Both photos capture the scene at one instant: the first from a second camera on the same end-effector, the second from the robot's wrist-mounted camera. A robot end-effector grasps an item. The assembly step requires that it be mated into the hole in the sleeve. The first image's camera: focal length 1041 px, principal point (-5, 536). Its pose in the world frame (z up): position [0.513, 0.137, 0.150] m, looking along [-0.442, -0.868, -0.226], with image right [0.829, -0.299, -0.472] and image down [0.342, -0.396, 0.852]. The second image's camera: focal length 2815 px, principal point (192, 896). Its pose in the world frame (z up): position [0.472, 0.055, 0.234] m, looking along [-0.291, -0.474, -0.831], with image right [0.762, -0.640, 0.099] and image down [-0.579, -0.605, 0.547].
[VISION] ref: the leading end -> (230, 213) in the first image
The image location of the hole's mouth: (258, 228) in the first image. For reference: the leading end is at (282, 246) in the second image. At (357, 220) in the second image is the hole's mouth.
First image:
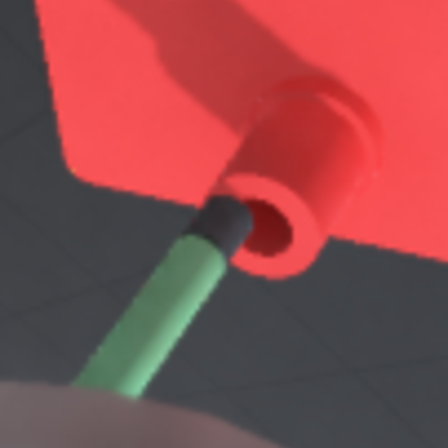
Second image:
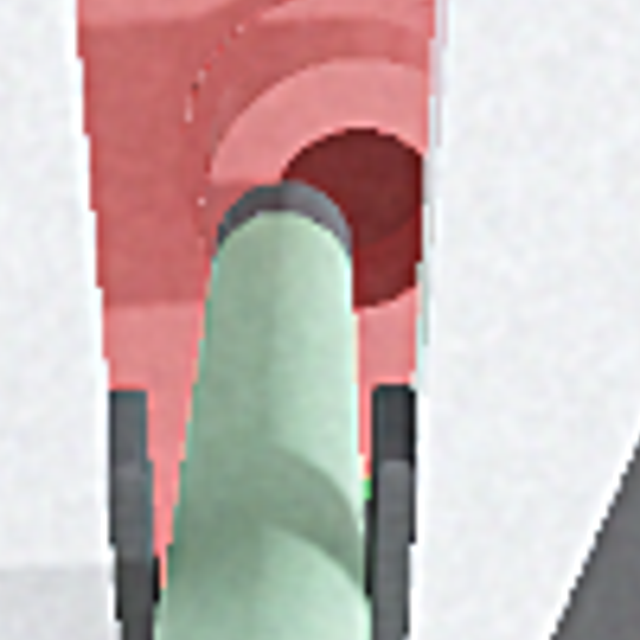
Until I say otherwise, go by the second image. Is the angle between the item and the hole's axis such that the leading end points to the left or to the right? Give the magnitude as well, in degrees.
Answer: 1° right
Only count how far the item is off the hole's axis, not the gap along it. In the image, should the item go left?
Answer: No
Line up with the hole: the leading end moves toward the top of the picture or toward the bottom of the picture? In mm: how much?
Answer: 2 mm up
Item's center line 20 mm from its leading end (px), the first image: (179, 285)
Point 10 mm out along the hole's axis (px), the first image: (235, 264)
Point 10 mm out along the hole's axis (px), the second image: (362, 250)
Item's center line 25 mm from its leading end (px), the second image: (278, 327)
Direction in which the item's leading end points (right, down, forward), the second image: [0.04, -0.42, 0.90]
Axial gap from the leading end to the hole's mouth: 0 mm
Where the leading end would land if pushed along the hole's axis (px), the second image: (282, 245)
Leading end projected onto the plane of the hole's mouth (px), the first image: (230, 212)
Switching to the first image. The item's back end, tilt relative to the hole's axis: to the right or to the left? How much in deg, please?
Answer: 1° left
